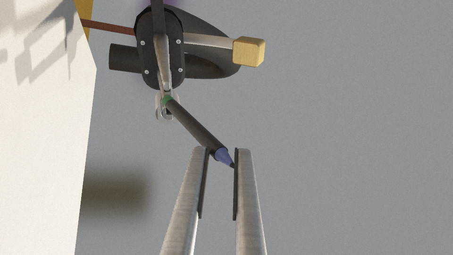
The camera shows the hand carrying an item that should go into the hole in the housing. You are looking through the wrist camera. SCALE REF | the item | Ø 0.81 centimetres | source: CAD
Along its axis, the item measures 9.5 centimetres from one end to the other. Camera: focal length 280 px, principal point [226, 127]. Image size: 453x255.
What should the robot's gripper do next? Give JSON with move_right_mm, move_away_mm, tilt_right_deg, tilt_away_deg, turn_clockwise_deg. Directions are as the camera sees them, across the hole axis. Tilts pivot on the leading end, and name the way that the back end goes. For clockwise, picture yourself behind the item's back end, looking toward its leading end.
{"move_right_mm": 0.0, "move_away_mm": 16.0, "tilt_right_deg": -16, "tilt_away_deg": 6, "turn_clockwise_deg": 0}
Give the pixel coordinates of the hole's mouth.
[168, 113]
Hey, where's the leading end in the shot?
[167, 100]
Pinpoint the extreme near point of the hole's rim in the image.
[168, 107]
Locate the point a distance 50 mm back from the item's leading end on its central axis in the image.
[195, 128]
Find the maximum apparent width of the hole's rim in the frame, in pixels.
15 px
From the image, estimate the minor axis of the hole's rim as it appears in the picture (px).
13 px
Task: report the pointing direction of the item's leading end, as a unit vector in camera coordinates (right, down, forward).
[-0.49, -0.39, 0.78]
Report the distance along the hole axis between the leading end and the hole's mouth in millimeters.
9 mm
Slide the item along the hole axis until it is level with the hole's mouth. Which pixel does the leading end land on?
[166, 94]
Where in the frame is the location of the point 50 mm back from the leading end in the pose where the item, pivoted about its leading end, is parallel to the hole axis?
[172, 140]
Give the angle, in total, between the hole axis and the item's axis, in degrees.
16.8°
